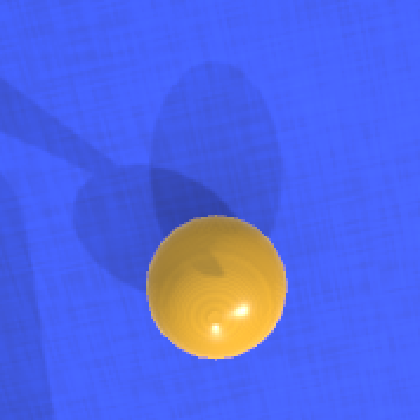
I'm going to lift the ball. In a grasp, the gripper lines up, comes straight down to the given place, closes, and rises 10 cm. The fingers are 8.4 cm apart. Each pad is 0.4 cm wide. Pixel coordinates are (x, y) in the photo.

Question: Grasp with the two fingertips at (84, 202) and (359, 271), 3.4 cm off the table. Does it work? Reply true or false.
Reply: false
